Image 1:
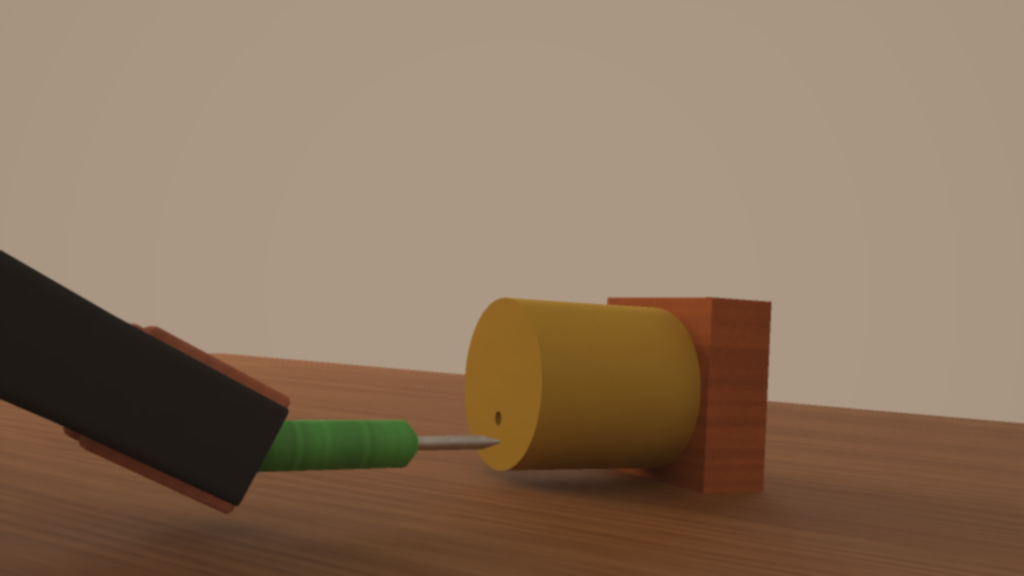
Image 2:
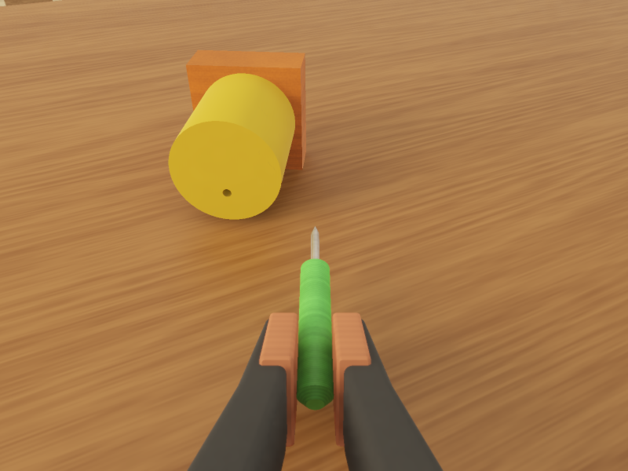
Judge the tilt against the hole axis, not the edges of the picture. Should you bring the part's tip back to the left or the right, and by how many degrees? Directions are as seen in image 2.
The right, 5°
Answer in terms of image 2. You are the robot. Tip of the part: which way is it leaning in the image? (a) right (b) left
b
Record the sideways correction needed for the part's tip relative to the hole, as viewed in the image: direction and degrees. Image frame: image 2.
Right, 5°
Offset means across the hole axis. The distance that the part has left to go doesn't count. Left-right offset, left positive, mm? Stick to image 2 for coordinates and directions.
-27.9 mm
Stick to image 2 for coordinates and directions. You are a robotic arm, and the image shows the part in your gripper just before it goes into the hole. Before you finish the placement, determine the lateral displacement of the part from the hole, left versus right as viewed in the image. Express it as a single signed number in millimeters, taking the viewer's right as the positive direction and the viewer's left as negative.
+27.9 mm
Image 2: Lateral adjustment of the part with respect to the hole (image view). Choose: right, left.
Left
